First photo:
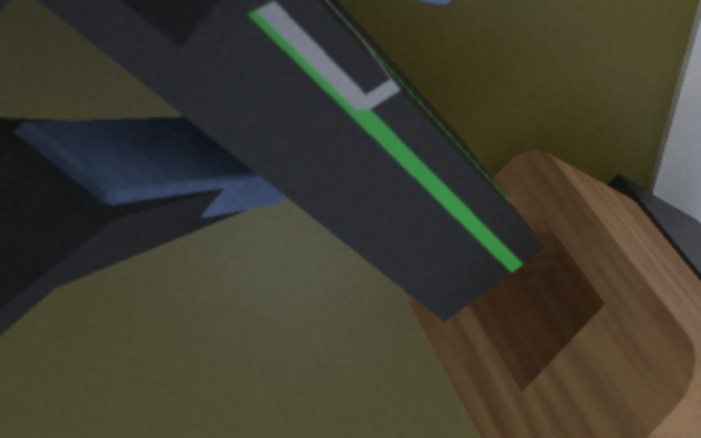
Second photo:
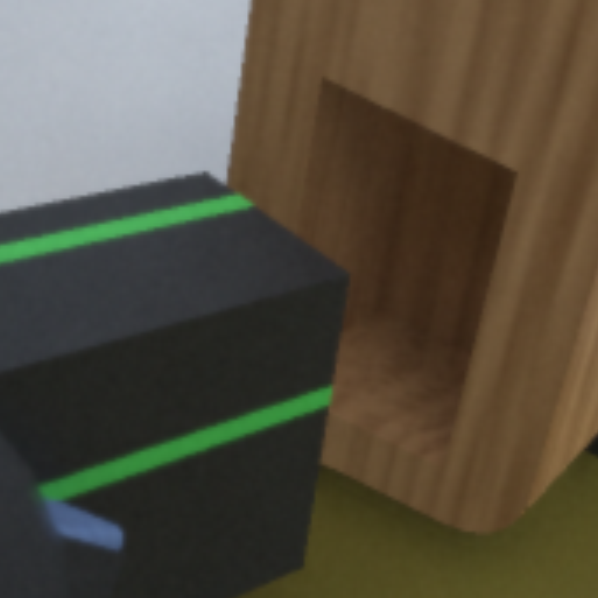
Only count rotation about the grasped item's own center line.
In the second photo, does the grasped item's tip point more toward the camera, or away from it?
Away

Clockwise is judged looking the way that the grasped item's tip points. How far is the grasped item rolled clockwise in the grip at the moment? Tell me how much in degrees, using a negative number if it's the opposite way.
-1.8

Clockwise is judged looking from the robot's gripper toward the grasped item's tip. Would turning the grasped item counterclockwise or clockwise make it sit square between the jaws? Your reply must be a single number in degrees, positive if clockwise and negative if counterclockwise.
1.8

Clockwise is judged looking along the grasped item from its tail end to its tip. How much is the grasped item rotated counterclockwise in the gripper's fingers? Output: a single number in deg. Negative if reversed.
1.8

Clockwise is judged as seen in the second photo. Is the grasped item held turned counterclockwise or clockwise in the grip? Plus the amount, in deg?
Counterclockwise, 1.8°
